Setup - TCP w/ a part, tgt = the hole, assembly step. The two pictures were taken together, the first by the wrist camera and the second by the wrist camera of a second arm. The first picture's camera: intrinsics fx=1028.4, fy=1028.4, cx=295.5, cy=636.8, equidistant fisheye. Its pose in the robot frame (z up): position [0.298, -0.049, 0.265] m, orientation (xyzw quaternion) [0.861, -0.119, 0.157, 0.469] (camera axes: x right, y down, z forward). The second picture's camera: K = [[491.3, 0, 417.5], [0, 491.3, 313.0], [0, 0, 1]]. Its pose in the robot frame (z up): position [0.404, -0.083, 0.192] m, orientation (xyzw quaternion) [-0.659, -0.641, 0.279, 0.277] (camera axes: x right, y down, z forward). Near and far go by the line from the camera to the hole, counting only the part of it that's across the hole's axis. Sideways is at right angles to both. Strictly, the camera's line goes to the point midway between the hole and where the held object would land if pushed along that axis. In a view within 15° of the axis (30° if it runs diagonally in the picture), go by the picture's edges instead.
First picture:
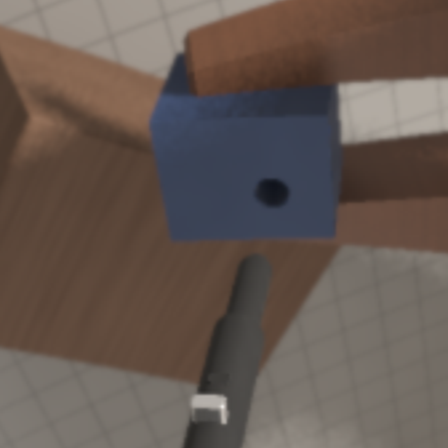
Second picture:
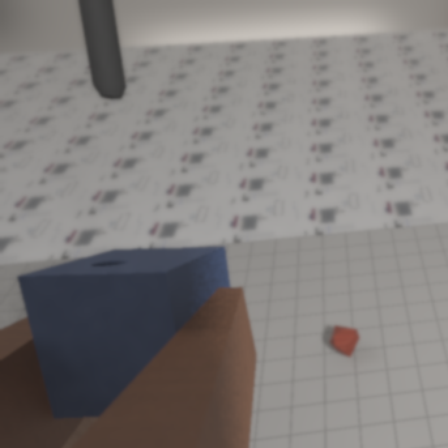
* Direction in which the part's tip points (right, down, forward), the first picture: [0.12, -0.84, 0.52]
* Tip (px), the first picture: (257, 262)
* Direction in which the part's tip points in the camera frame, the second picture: [0.02, 0.97, 0.25]
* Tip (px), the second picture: (111, 97)
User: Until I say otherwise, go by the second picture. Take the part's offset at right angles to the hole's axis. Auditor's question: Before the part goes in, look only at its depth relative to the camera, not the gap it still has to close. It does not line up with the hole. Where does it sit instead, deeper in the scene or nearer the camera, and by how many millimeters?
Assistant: Nearer the camera, 3.8 mm
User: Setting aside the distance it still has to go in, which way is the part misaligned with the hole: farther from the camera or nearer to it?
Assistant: Nearer
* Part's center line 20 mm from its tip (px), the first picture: (230, 370)
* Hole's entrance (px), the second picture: (110, 263)
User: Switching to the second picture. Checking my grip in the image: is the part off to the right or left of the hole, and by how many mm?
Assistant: Right, 4.5 mm
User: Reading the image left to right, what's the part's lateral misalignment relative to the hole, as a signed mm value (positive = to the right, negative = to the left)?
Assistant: +4.5 mm
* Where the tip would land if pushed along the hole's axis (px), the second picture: (142, 263)
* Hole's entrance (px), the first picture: (271, 193)
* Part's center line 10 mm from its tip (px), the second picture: (99, 22)
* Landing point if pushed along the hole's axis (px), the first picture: (276, 160)
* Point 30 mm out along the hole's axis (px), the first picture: (248, 324)
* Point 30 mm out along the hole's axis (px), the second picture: (68, 60)
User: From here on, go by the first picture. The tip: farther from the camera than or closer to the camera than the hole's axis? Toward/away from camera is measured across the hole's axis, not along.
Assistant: Closer
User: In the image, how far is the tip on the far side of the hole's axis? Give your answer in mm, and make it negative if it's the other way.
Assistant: -5.9
